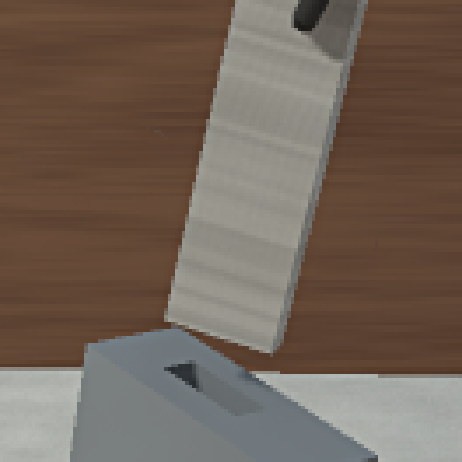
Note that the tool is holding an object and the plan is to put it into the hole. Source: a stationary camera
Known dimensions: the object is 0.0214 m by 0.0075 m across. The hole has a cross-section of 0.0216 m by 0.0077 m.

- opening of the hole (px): [214, 388]
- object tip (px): [223, 331]
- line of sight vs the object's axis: 69°
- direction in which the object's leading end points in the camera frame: [-0.23, 0.89, 0.39]
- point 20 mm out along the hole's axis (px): [231, 292]
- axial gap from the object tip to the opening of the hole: 1.09 cm
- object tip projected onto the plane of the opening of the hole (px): [214, 383]

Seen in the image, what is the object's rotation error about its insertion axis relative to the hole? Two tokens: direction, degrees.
anticlockwise 31

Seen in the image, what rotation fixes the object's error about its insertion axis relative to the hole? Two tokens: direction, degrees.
clockwise 31

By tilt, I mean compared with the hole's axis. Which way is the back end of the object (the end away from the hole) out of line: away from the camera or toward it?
Away from the camera

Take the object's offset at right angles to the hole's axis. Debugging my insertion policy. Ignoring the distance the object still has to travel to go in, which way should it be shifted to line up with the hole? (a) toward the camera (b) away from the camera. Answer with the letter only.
a

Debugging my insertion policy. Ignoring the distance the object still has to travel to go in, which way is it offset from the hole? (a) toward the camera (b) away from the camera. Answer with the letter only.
b

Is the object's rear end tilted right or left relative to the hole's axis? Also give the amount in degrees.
right, 3°

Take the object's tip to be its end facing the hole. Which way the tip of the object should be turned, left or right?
It should be turned to the right.

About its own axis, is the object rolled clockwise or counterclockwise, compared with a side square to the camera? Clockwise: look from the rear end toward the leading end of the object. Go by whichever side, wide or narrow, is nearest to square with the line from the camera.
clockwise
